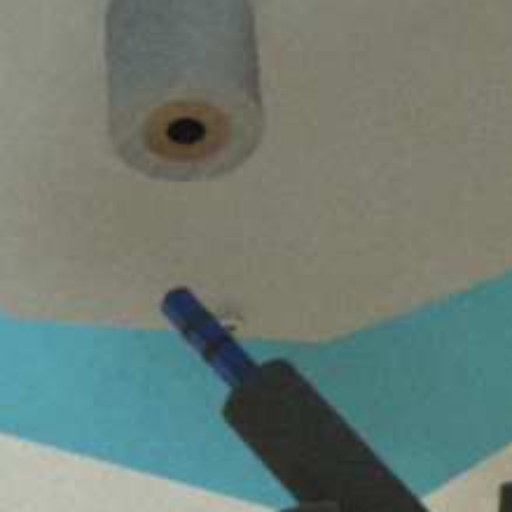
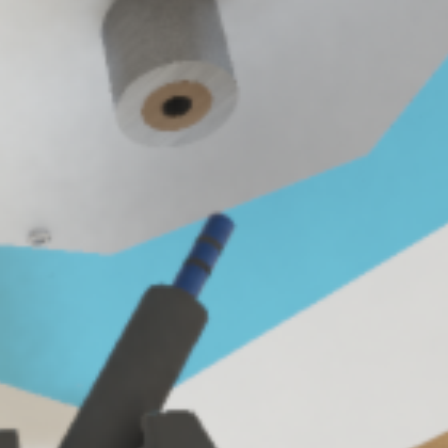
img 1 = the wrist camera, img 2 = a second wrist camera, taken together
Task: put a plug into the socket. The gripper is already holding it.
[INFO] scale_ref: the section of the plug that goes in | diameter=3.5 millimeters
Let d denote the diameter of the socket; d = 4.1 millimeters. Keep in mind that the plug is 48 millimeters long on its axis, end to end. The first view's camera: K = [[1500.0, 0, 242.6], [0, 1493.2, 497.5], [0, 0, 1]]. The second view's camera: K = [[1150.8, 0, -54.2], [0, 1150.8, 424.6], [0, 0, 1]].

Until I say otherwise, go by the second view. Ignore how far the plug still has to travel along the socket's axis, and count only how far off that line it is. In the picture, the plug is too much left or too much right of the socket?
Too much right
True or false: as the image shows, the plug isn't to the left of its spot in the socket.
True
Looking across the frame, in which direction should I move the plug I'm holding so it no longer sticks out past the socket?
To the left.
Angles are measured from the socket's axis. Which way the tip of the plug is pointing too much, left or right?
It points too much to the right.
